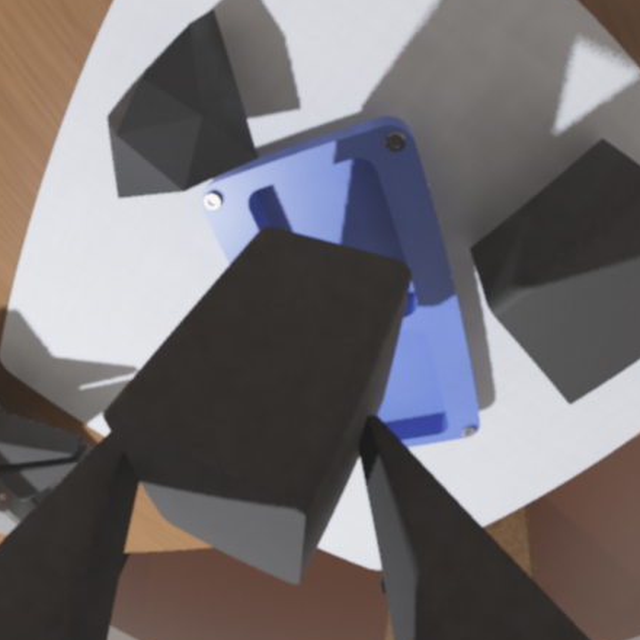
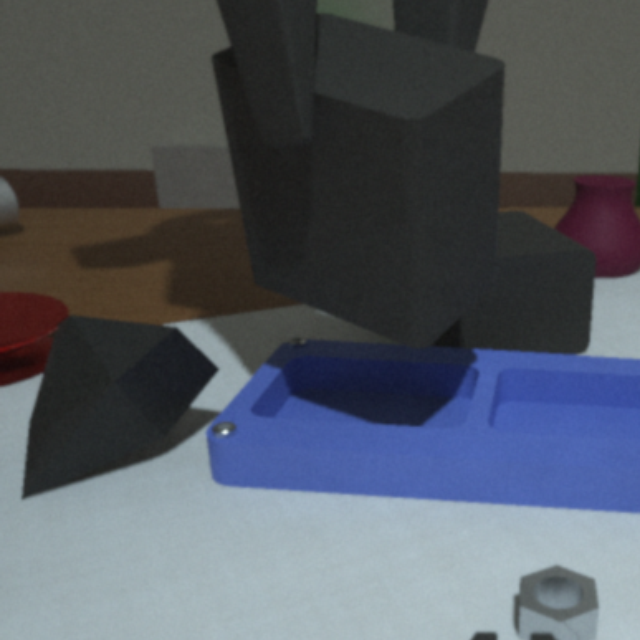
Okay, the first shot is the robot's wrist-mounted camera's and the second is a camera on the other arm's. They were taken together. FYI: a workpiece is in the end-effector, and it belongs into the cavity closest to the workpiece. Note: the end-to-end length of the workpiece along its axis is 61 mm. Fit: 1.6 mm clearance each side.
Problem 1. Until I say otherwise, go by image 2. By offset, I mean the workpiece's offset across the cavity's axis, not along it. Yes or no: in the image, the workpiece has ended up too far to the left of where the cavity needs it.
No

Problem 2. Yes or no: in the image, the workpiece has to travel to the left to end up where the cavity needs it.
Yes

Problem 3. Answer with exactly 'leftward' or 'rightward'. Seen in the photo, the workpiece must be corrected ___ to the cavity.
leftward

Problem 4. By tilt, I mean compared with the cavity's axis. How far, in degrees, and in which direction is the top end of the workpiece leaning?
2° to the left

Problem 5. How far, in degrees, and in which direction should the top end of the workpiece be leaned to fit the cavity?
2° to the right

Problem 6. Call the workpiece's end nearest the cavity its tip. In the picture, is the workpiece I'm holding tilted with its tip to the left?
No

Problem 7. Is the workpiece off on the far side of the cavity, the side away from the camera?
No

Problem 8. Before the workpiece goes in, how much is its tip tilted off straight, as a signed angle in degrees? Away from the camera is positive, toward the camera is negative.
+17°

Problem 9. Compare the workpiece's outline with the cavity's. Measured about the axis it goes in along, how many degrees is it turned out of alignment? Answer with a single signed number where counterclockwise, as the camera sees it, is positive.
-24 degrees
